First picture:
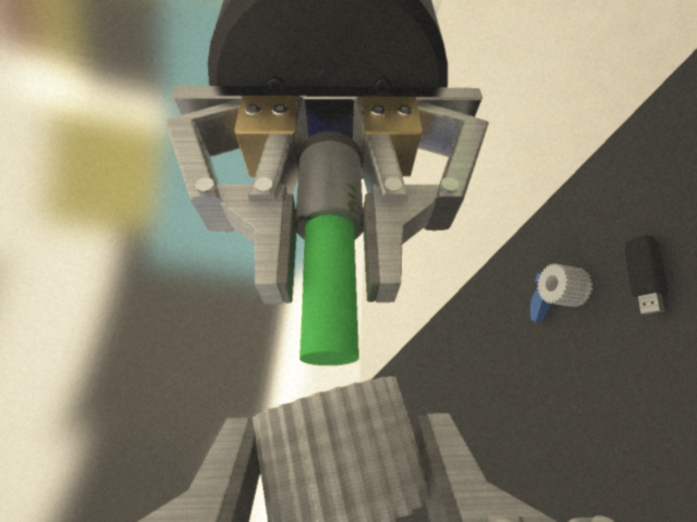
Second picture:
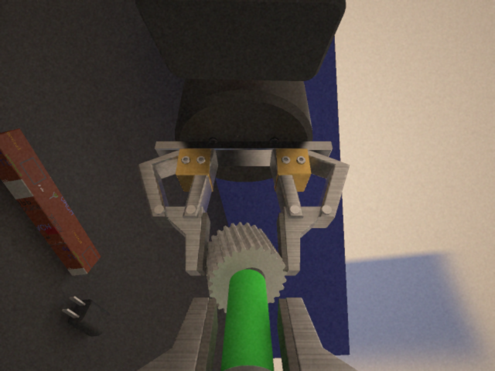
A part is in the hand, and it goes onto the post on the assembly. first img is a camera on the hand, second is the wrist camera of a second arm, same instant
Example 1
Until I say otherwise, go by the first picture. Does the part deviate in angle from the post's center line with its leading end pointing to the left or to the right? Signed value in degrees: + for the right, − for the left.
-14
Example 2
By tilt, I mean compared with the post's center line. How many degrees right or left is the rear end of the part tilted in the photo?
14° right.
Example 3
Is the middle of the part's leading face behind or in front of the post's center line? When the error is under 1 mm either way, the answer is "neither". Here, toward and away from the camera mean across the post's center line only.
Behind
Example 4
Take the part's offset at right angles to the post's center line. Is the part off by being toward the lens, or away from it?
Away from the lens, 5.8 mm.
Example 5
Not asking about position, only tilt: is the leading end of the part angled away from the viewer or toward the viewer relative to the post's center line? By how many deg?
3° toward
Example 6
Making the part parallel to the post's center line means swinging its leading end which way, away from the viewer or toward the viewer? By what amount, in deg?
3° away
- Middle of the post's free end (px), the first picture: [329, 359]
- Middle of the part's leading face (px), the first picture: [326, 398]
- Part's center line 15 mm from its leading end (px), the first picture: [343, 470]
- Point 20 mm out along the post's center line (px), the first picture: [328, 459]
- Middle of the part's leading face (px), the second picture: [249, 282]
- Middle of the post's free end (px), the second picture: [247, 284]
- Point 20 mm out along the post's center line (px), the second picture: [247, 252]
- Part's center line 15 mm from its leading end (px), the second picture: [241, 262]
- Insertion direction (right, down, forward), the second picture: [0.00, 0.34, -0.94]
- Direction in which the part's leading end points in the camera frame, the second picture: [0.24, 0.27, -0.93]
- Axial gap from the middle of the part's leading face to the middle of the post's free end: 7.6 mm
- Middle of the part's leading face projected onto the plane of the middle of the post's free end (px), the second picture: [249, 296]
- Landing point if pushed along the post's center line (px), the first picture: [326, 365]
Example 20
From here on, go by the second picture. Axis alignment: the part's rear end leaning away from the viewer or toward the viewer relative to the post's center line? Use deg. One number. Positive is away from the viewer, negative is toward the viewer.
3
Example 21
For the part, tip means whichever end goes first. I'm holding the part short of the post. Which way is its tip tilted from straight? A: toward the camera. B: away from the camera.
A
